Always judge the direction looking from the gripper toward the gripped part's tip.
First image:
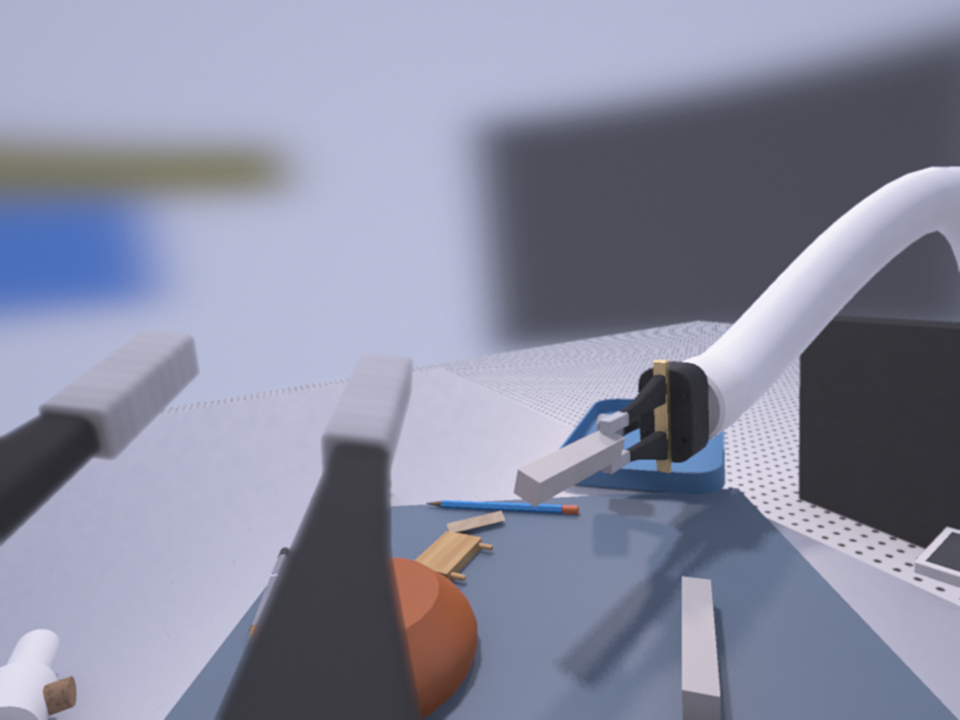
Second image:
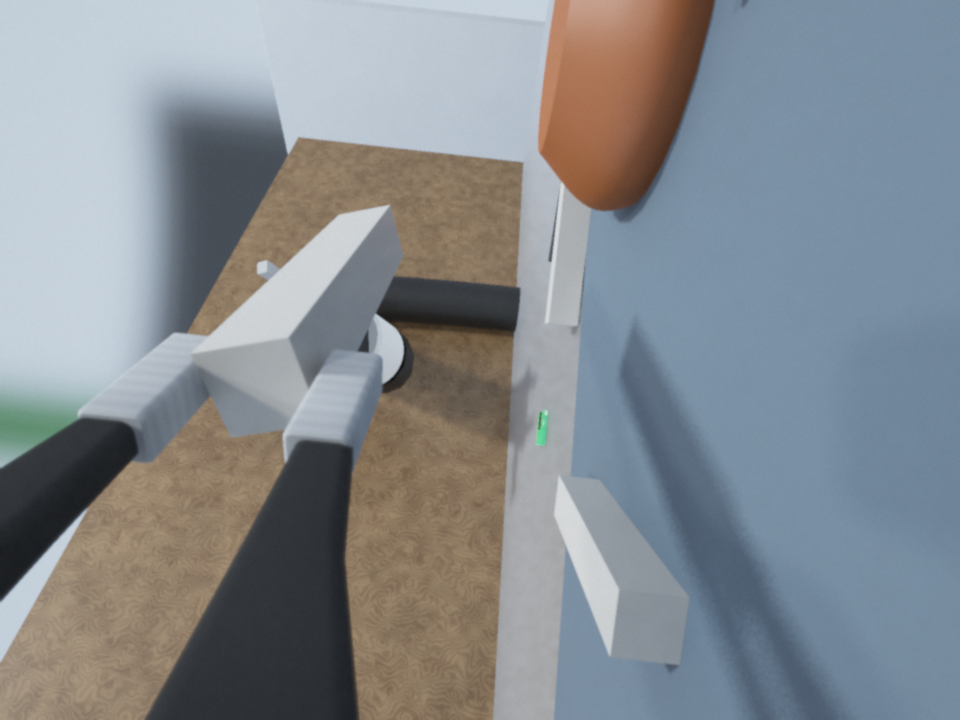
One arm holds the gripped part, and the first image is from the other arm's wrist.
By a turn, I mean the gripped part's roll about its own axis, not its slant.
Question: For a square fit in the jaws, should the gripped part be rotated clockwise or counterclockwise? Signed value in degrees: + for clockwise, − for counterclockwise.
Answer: 16.6
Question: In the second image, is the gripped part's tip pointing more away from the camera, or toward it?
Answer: Away
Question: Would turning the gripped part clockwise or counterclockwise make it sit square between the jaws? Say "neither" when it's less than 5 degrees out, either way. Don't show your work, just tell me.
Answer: Clockwise
